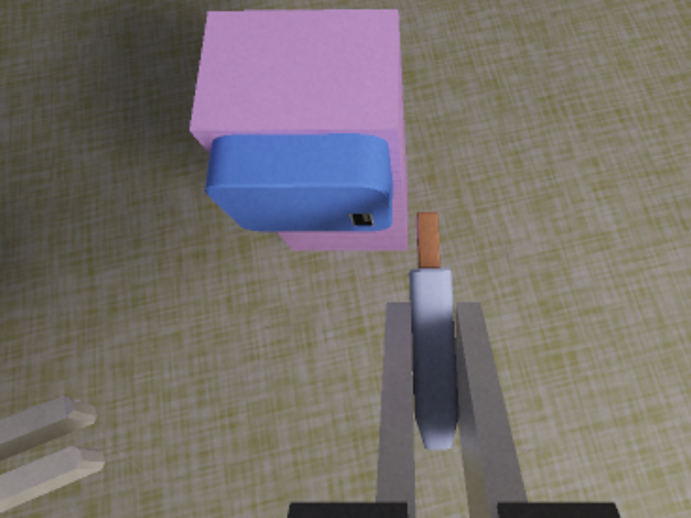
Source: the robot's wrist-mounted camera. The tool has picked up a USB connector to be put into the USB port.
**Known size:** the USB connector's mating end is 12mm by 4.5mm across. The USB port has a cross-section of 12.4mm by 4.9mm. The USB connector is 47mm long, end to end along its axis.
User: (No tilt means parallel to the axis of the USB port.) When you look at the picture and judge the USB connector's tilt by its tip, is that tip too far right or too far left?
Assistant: The tip is too far left.
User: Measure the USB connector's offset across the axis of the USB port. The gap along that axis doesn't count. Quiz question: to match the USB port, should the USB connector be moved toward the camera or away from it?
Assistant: Away from it
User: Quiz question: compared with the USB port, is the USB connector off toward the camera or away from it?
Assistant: Toward it
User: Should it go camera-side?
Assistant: No.
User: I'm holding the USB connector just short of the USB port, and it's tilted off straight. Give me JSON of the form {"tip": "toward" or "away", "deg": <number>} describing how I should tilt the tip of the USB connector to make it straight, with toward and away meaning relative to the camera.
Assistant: {"tip": "away", "deg": 9}
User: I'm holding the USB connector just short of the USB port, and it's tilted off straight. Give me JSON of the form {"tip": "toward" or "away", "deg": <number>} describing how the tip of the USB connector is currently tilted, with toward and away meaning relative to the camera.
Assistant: {"tip": "toward", "deg": 9}
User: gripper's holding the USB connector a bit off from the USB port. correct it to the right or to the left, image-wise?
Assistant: to the left
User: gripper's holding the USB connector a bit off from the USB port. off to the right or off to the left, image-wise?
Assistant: to the right
